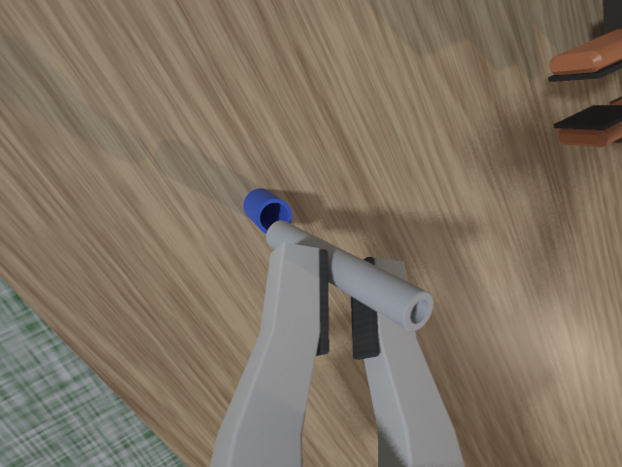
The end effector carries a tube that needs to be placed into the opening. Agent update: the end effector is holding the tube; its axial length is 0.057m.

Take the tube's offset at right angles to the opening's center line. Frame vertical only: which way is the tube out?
Toward the bottom

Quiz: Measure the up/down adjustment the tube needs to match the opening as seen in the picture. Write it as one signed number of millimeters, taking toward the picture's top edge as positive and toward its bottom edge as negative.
+4 mm

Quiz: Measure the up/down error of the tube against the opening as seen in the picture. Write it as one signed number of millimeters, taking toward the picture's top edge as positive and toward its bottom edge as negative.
-4 mm

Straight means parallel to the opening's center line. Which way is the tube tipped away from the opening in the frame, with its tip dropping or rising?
rising

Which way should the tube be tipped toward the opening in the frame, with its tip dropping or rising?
dropping

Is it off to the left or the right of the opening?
left

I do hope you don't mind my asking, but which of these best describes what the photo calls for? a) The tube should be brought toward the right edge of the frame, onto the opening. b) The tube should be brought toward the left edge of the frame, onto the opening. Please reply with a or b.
a

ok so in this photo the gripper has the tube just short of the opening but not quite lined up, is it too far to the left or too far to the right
too far to the left

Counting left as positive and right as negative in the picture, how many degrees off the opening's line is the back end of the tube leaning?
-15°
